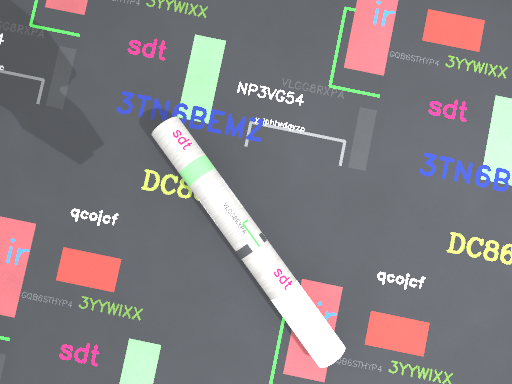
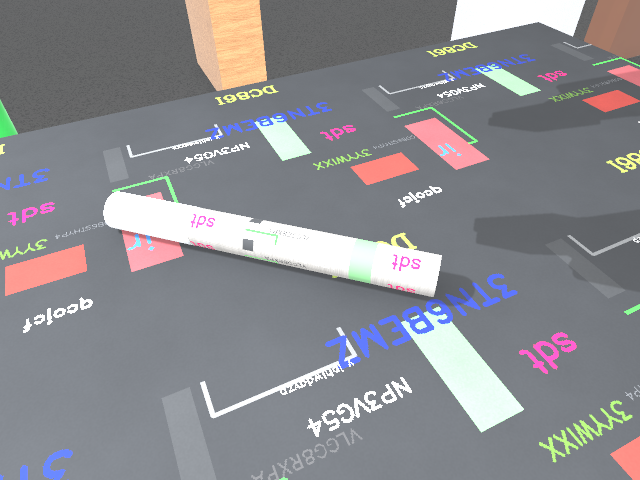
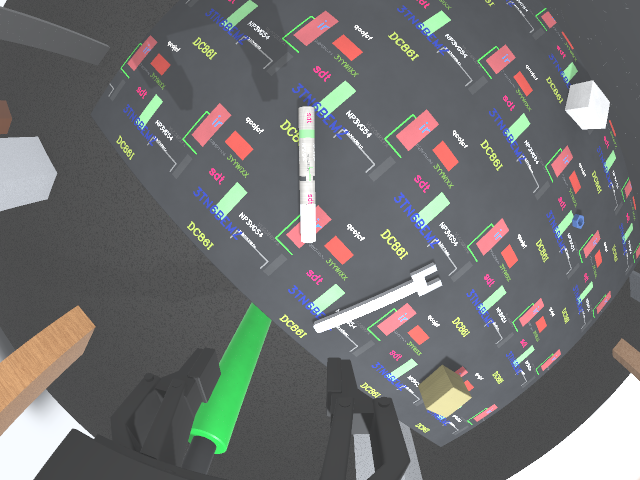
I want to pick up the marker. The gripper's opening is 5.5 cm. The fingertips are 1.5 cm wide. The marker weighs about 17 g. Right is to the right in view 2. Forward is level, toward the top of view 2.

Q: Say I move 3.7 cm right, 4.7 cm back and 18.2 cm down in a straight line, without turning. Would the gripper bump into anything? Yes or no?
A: Yes
